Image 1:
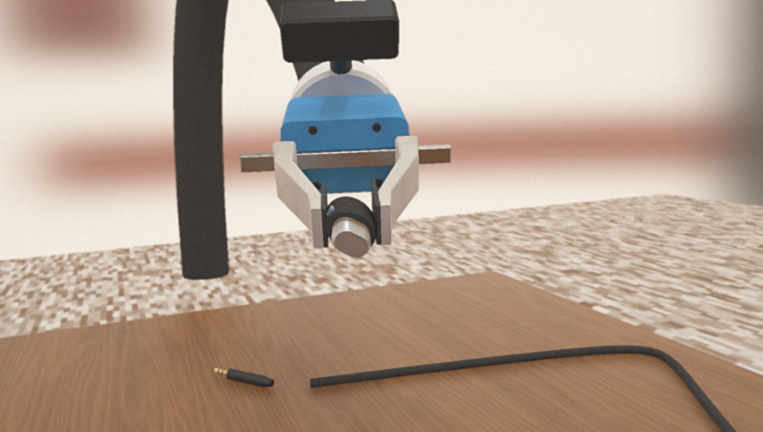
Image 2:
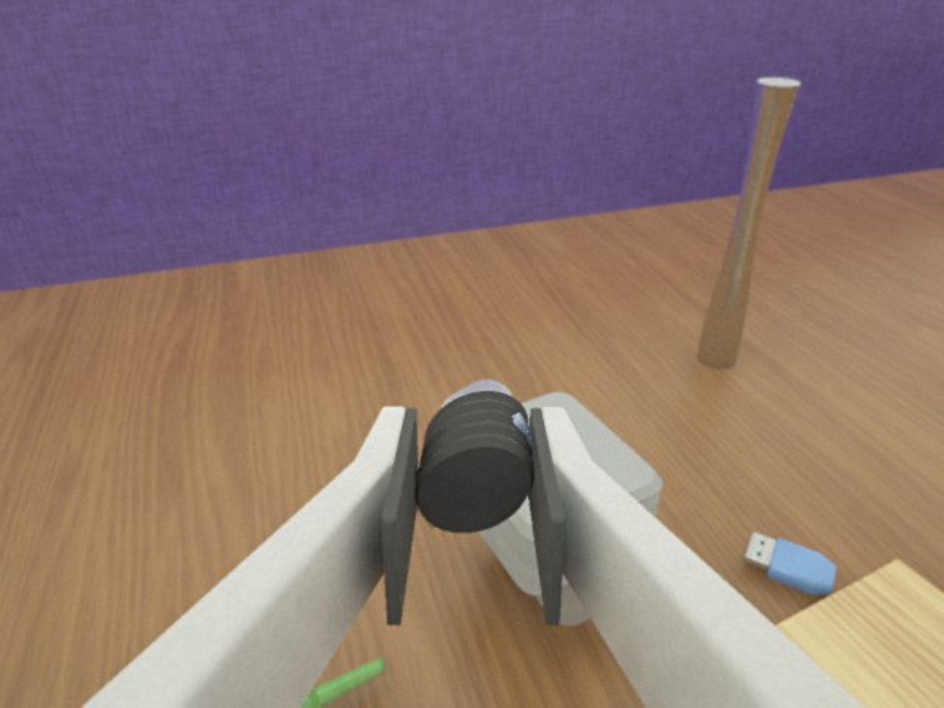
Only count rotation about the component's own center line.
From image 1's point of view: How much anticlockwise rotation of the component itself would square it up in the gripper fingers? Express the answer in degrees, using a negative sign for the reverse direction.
+31

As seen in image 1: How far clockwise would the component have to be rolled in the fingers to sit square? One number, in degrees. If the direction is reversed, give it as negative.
-31

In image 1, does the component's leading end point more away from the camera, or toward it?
Toward
